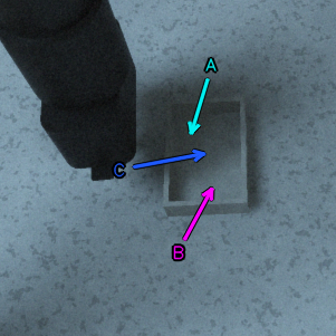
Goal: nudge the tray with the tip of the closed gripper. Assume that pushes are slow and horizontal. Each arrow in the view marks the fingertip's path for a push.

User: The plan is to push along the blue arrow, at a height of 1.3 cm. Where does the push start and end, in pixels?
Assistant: From (134, 166) to (203, 153)

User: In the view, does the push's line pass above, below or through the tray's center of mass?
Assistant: Through it

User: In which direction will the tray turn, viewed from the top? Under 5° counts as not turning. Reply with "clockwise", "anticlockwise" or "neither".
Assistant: neither
